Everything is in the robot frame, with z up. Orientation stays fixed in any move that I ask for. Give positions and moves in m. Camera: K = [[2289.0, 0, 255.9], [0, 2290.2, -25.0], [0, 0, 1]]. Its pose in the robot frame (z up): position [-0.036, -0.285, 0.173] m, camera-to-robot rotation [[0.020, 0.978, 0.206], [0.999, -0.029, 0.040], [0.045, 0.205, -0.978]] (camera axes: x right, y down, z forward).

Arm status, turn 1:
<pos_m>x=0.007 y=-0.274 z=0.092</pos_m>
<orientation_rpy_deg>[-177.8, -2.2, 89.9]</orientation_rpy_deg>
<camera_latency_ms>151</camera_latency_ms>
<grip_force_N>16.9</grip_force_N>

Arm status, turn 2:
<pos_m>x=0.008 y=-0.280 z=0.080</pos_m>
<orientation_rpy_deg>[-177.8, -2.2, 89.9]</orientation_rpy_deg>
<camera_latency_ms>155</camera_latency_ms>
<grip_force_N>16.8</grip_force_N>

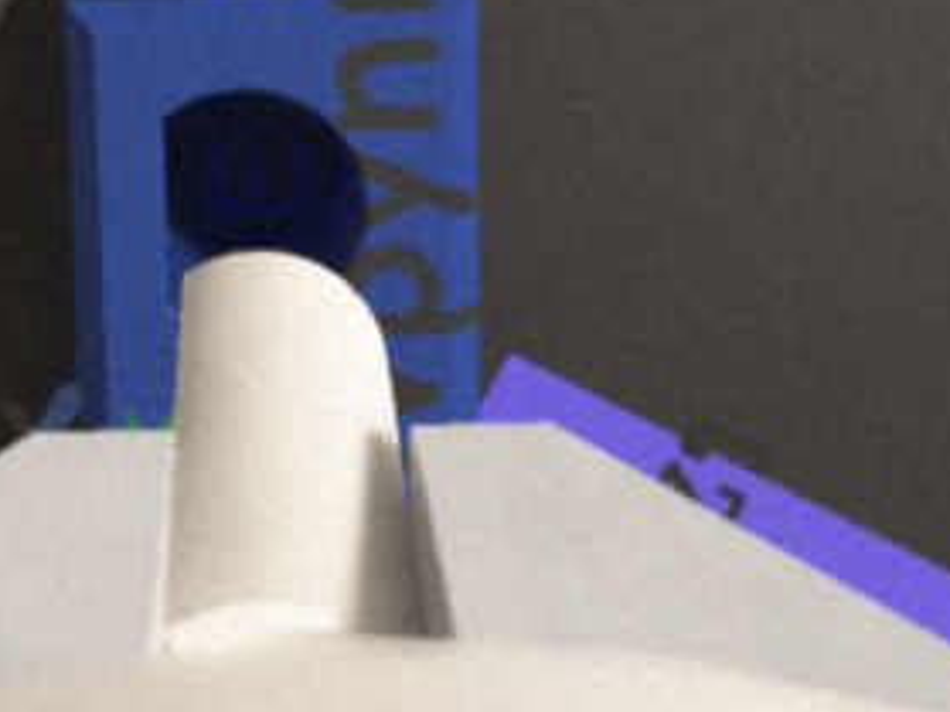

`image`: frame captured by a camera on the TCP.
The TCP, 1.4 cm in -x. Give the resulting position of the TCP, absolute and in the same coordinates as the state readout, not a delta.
x=-0.006 y=-0.280 z=0.080
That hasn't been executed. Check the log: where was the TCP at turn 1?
x=0.007 y=-0.274 z=0.092
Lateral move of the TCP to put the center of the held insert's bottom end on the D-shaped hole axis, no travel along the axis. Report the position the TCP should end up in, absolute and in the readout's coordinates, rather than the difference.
x=0.006 y=-0.280 z=0.080
